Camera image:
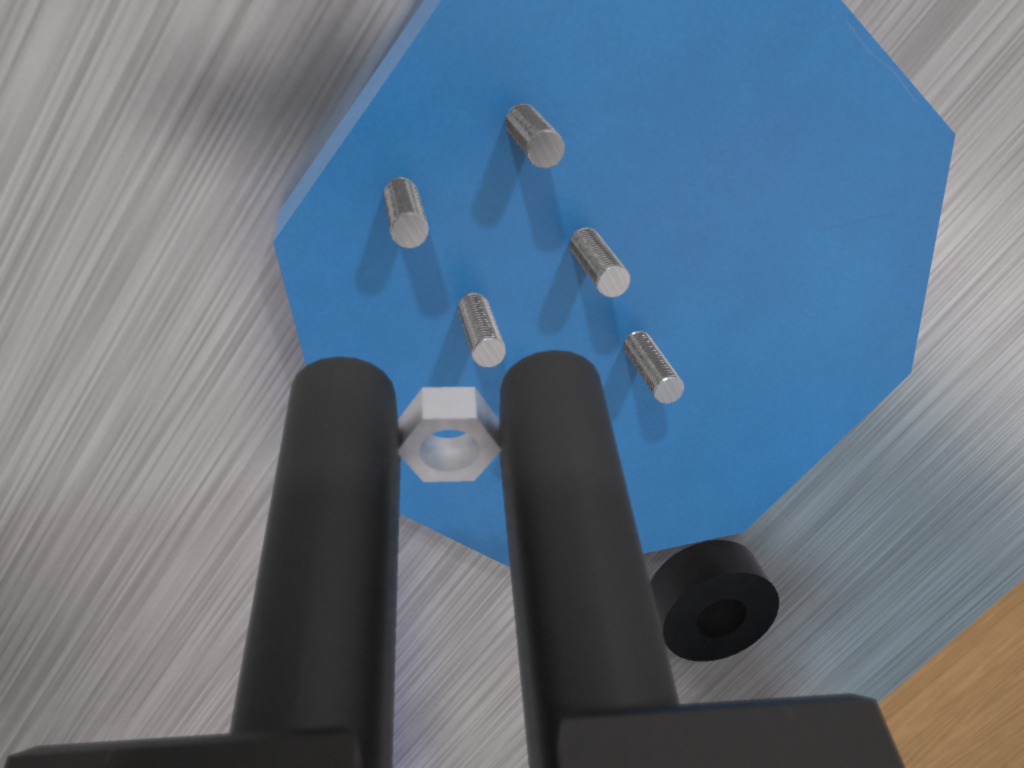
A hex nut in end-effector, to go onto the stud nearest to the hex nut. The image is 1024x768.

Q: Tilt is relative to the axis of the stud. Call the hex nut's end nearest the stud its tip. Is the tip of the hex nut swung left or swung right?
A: It's swung right.
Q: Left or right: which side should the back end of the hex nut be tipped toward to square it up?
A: Right
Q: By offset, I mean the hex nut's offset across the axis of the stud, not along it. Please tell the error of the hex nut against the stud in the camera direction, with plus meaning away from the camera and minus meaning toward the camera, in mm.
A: +4.9 mm
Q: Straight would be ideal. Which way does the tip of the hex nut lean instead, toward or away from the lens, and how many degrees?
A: Toward the lens, 10°
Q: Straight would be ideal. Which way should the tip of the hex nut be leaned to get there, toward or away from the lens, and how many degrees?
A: Away from the lens, 10°
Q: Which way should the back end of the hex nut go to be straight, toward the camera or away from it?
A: Toward the camera, by 10°.
